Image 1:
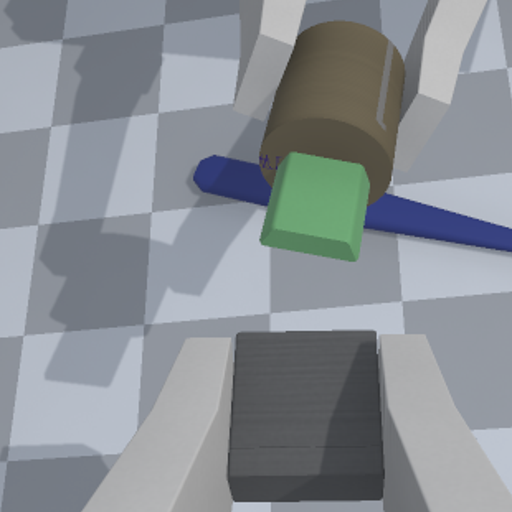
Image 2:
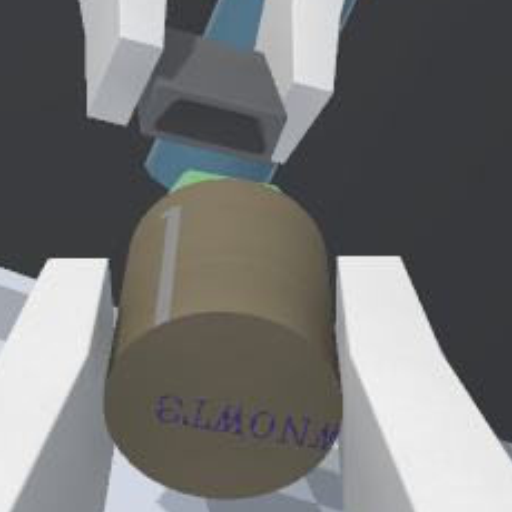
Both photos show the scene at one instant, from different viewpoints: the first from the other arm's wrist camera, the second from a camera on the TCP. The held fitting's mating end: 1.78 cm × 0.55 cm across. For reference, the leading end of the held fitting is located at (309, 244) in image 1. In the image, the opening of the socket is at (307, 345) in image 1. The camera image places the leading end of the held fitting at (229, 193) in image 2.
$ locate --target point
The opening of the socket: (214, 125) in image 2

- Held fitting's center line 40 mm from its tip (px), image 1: (340, 93)
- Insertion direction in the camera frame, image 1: [0.00, 0.79, -0.61]
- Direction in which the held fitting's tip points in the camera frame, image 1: [-0.15, 0.79, -0.60]
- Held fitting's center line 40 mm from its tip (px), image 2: (224, 368)
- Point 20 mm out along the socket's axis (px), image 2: (231, 191)
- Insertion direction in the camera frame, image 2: [-0.11, -0.51, 0.85]
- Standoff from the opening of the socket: 20.8 mm
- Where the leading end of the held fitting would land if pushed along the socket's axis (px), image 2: (212, 124)
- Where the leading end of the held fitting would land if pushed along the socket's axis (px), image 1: (309, 345)
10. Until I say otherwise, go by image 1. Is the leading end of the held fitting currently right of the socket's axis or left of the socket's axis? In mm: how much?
Right, 0.4 mm
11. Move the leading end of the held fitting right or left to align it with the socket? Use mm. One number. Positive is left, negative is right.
+0.4
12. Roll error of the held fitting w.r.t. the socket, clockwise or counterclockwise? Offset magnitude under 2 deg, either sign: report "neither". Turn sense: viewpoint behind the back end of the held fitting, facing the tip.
Counterclockwise
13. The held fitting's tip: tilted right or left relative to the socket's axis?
Left
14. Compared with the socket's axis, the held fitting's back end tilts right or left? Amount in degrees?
Right, 9 deg
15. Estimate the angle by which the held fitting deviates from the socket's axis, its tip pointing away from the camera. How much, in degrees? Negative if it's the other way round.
0
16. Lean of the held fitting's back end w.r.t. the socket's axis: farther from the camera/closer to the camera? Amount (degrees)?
0 deg
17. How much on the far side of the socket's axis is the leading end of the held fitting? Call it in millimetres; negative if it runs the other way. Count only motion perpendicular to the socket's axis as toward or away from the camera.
0.0
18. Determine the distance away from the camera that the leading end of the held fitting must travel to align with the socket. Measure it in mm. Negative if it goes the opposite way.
0.0
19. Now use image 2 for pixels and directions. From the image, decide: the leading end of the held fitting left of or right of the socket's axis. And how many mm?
Left, 0.3 mm
